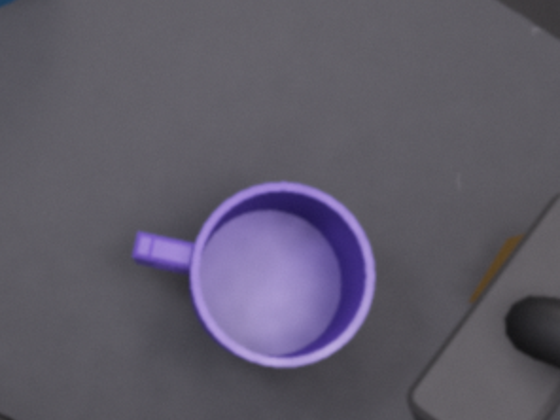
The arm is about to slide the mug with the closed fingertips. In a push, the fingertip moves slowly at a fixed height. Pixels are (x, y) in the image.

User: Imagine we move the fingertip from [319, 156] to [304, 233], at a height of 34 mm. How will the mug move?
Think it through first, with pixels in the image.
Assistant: In the image, it goes mostly down.
The center of mass is at [261, 276].
The push's line passes right of the center of mass.
Pushing down, right of the center of mass, turns it clockwise.
Answer: It slides, and turns clockwise by about 20° (seen from above).
